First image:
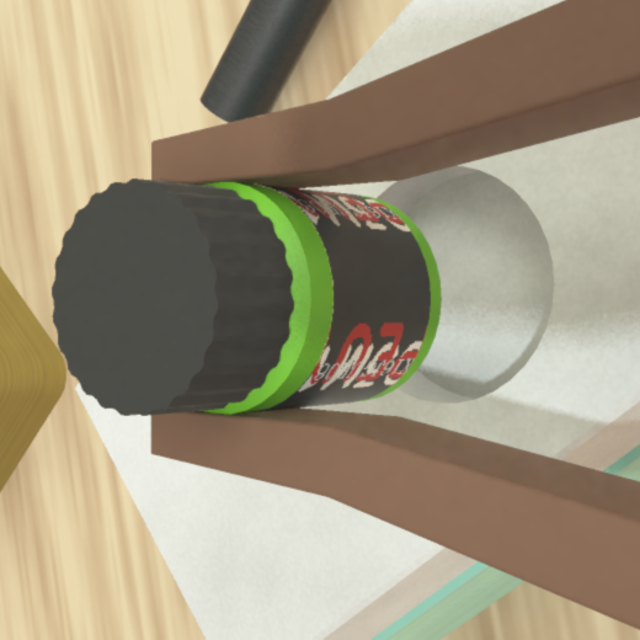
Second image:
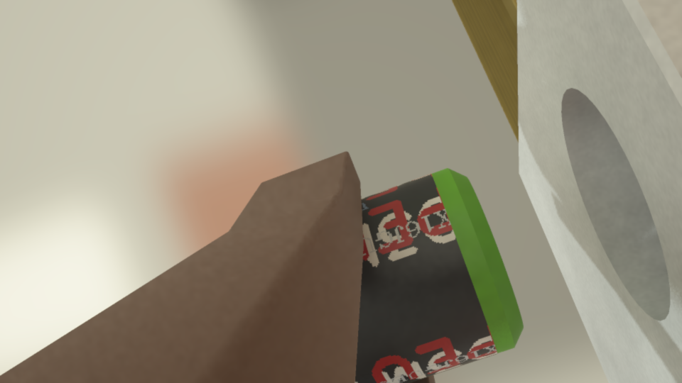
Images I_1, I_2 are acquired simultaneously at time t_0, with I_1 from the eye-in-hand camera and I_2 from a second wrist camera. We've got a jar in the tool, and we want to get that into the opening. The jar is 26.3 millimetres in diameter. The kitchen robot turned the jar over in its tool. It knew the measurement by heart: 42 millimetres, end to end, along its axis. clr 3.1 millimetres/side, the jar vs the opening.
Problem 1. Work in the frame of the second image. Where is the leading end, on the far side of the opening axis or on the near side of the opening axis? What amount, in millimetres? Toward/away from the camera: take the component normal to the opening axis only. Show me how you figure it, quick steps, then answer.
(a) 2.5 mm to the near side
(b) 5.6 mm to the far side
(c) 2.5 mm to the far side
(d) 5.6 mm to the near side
The second image: leading end at x=493, y=251, opening at x=609, y=203
The first image: leading end at x=359, y=298, opening at x=440, y=284
Let g be the gap along the axis, d the offset away from the second image's camera, and s the offset downward in the second image
s ≈ 1.0 mm
In the second image it looks 16.6 mm out along the axis: 0.98 g + 0.22 d = 16.6
In the first image it looks 10.1 mm out along the axis: 0.52 g + 0.77 d - 0.37 s = 10.1
Solving: g = 16.4 mm, d = 2.5 mm
So: c

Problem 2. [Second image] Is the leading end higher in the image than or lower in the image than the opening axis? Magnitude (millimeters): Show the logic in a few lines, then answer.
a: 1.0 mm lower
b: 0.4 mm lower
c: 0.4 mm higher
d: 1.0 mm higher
Leading end at x=493, y=251, opening at x=609, y=203
Gap along the axis ≈ 16.4 mm
Pushed straight in, it lands at x=608, y=211
Its miss has a component of 7.5 px toward the bottom of the picture
Scale that way ≈ 7.48 px/mm
Offset = 7.5 / 7.48 = 1.0 mm
So: a

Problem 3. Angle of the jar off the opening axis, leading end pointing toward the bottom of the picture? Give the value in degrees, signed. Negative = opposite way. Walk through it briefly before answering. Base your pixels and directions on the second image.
Leading end at x=493, y=251
10 mm back along its center line: x=425, y=275
If it were straight, that would be at x=425, y=275
The difference has a component of 0.0 px toward the bottom of the picture
At about 7.17 px/mm, that's 0.0 / 7.17 = 0.0 mm
Its tail end leans asin(0.0 / 10) = 0° that way
So: 0

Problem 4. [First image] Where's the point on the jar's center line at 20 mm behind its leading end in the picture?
x=260, y=298

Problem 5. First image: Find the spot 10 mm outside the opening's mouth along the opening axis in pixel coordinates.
x=399, y=283

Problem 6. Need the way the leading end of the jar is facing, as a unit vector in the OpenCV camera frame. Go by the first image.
[0.73, 0.00, 0.69]

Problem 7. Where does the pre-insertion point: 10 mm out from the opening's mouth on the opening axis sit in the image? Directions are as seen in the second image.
x=537, y=228

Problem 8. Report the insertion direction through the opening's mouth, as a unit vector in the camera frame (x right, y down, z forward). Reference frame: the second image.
[0.93, -0.34, -0.11]

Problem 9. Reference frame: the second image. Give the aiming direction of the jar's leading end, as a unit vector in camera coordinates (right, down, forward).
[0.93, -0.34, -0.11]

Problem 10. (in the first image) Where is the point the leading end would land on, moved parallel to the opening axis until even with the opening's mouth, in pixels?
x=429, y=298
